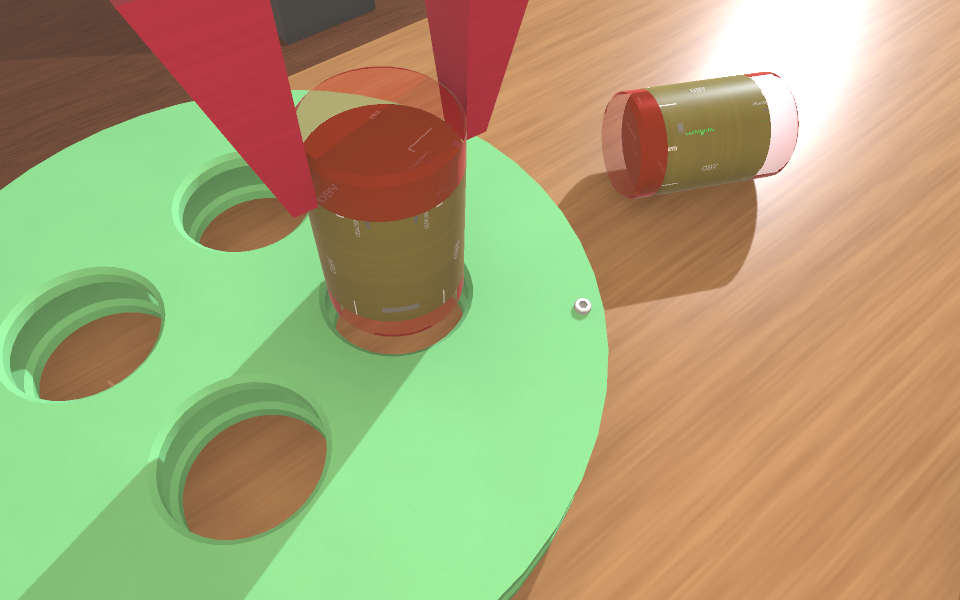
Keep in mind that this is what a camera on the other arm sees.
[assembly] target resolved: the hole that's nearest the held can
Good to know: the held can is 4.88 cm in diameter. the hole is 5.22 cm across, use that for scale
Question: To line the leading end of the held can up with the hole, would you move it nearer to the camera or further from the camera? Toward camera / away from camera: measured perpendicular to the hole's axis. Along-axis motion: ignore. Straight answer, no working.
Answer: nearer

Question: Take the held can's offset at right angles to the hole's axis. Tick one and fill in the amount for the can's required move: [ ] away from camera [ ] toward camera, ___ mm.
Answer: Toward camera, 1.4 mm

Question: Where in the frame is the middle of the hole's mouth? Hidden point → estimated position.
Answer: (396, 290)

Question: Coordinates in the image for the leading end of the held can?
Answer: (396, 282)

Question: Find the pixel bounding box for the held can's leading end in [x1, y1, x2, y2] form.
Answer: [334, 235, 457, 334]

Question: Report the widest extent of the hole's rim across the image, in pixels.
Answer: 143 px

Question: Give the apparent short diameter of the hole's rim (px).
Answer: 114 px

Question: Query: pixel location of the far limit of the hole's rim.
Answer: (390, 236)

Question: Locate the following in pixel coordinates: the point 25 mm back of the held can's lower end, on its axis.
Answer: (391, 238)

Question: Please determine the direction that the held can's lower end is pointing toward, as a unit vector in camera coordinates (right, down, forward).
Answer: [-0.03, 0.57, 0.82]

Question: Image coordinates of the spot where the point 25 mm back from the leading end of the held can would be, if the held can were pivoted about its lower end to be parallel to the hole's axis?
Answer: (391, 238)

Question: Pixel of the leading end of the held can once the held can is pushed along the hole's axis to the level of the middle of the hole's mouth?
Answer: (396, 286)
